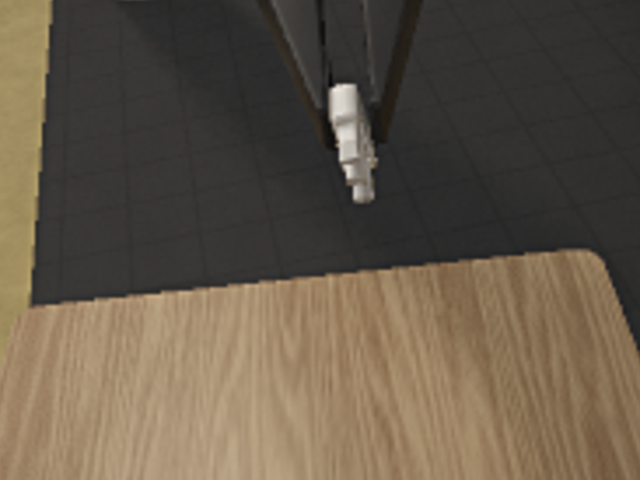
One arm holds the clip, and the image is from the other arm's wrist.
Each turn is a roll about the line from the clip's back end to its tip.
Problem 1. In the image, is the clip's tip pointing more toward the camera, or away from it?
Toward
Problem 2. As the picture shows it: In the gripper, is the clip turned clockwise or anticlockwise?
Anticlockwise
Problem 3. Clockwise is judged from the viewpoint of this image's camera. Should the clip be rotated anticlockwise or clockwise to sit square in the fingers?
Clockwise
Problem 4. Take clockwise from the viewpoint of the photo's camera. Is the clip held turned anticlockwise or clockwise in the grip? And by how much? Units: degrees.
Anticlockwise, 9.6 degrees
